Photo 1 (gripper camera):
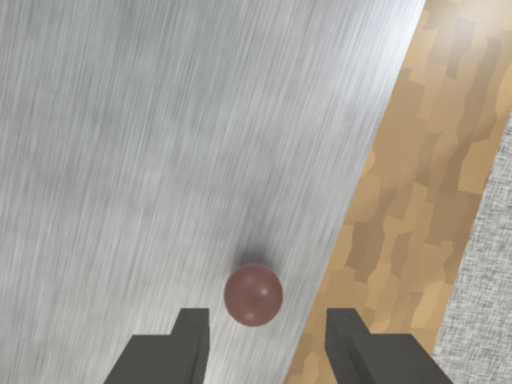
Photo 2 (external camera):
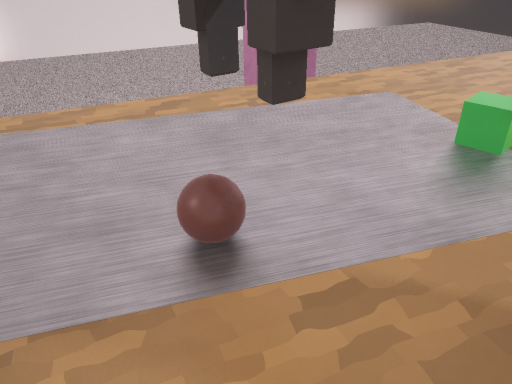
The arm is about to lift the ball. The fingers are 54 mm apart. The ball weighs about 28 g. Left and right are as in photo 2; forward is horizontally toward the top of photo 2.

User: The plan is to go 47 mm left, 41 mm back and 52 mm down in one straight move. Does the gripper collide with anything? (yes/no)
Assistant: no
